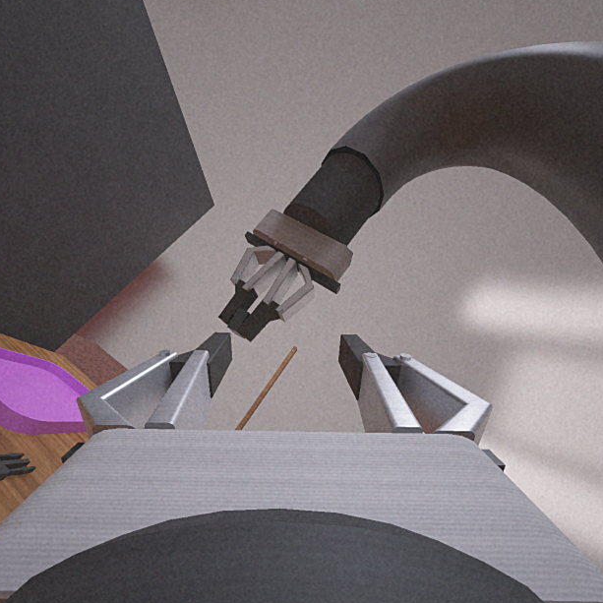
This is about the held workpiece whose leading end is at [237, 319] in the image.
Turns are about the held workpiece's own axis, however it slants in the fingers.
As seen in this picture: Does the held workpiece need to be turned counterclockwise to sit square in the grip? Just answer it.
No

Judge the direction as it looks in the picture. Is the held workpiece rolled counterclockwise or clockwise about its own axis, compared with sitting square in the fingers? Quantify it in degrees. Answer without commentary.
9 degrees counterclockwise

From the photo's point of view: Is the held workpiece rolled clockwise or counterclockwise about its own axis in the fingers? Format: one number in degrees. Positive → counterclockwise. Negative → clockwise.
9
